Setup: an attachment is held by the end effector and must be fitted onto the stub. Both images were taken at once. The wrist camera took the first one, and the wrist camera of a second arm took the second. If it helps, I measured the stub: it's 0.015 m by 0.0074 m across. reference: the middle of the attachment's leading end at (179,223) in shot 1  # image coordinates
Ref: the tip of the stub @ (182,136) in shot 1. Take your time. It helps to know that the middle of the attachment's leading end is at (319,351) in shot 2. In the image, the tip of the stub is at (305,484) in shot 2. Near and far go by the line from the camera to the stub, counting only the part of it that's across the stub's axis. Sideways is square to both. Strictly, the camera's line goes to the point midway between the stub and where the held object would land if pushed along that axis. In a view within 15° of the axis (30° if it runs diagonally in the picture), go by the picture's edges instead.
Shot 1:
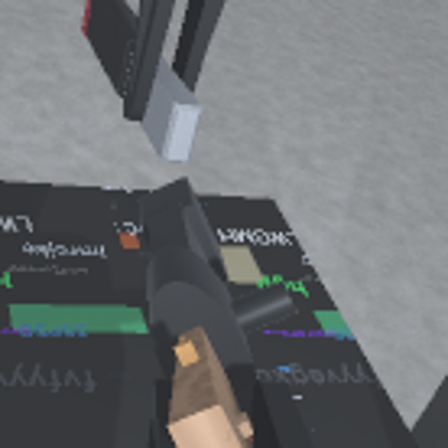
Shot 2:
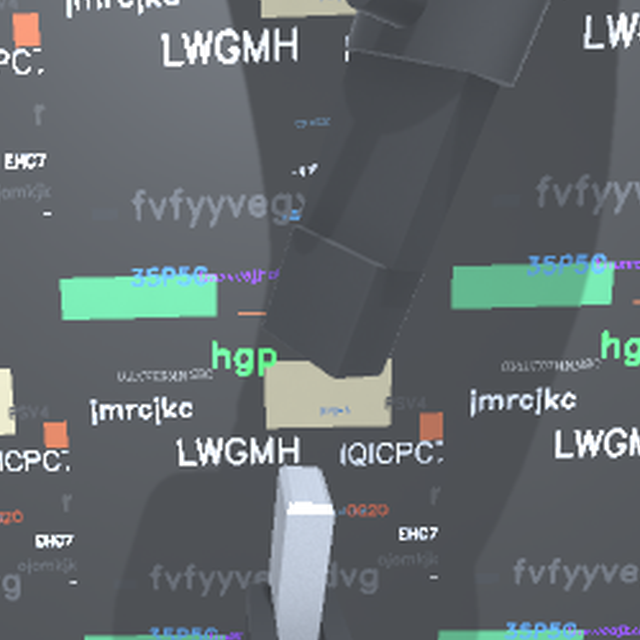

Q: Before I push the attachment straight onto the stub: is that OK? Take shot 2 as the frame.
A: No. Swing the attachment's rear end 12.7 degrees left and 3.4 degrees away from the camera, pivoting on its leading end. Turn it 36.3 degrees clockwise, as seen from its rear end. Shift the attachment 0.0143 m toward the camera. Then guide it straight on.
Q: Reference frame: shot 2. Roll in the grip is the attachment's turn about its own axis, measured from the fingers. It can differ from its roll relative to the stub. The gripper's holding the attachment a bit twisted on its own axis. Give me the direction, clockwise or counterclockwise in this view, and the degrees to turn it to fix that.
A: Clockwise, 26.8°
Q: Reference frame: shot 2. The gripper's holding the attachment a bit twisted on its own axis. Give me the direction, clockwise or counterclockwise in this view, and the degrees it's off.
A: Counterclockwise, 26.8°
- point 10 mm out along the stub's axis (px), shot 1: (193,152)
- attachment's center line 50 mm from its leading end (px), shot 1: (199,331)
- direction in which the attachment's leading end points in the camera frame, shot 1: [0.01, -0.28, 0.96]
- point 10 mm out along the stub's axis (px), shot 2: (312,427)
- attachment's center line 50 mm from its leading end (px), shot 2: (437,23)
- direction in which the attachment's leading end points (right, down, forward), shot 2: [-0.24, 0.86, 0.45]
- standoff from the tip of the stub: 0.0183 m
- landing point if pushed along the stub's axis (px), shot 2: (309,448)
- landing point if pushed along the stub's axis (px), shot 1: (161,188)
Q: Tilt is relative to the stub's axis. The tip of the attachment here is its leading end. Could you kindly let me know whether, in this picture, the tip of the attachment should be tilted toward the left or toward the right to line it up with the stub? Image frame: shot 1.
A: The tip should be tilted toward the left.
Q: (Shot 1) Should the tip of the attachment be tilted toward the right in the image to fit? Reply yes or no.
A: no
